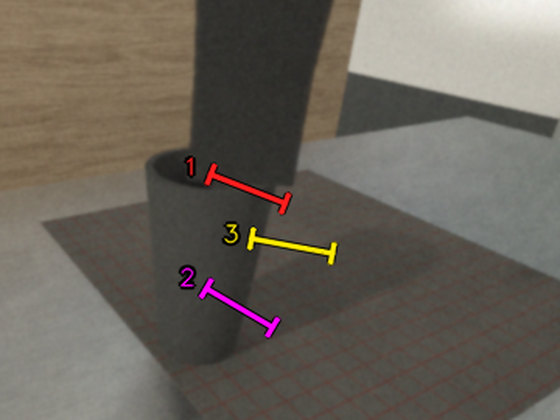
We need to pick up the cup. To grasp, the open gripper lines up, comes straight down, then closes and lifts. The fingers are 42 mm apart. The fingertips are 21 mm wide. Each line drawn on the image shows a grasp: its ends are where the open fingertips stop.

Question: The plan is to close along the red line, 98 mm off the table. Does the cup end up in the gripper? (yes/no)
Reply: yes
